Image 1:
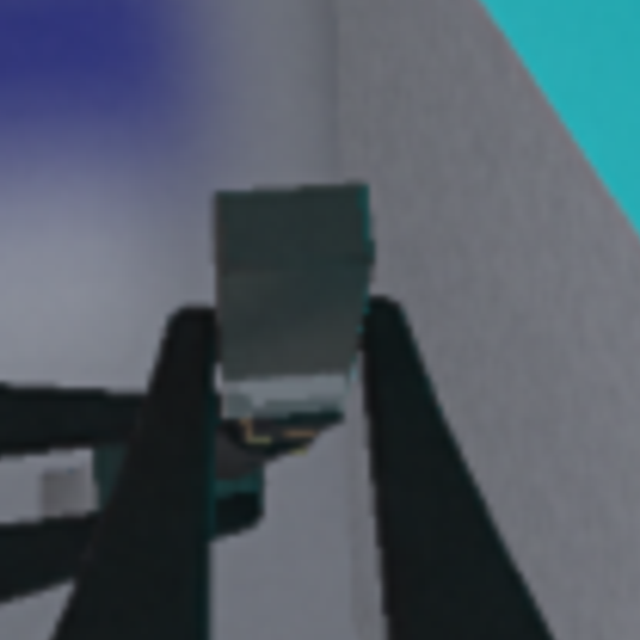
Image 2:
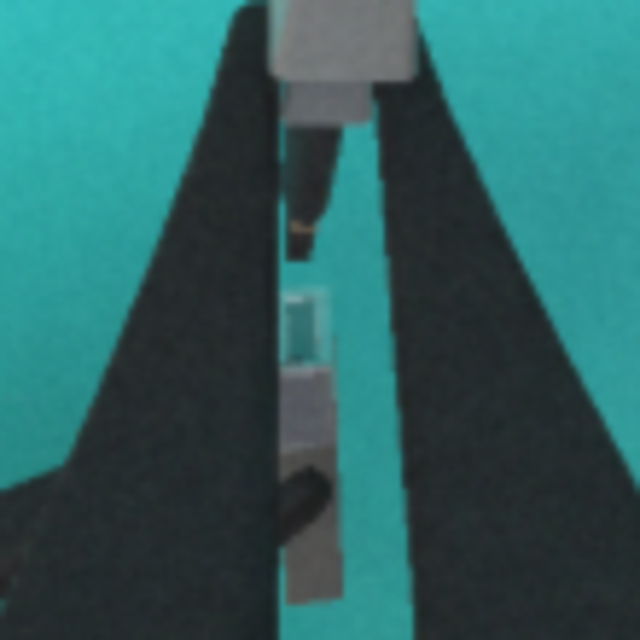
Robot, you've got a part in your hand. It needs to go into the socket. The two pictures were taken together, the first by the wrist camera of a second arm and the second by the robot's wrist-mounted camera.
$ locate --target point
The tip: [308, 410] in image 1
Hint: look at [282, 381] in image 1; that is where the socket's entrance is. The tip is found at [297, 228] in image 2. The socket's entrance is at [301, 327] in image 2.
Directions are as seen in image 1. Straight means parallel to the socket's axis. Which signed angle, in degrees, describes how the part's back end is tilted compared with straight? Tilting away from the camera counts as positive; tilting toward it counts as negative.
+2.9°
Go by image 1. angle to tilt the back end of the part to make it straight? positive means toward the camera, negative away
+2.9°
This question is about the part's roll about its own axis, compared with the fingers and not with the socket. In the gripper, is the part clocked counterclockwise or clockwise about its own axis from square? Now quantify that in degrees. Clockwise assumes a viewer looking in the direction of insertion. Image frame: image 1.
1.0° clockwise
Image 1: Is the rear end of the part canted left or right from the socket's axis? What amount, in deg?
18.1° left
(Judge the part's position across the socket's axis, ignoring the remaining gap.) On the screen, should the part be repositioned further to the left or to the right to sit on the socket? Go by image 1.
It should be repositioned further to the left.
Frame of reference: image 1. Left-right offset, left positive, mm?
-2.5 mm
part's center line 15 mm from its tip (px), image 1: [256, 437]
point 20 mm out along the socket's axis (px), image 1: [278, 440]
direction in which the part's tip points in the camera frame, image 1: [0.43, -0.28, -0.86]
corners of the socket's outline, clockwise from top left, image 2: [286, 299], [313, 297], [316, 356], [287, 359]
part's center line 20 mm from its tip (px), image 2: [315, 119]
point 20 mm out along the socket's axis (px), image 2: [292, 175]
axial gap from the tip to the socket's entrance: 10.6 mm
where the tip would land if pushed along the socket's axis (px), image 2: [301, 306]
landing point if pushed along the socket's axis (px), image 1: [312, 377]
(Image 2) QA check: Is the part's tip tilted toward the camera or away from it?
The tip is tilted 17.4° away from the camera.
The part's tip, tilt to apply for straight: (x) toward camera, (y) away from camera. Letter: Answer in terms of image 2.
x
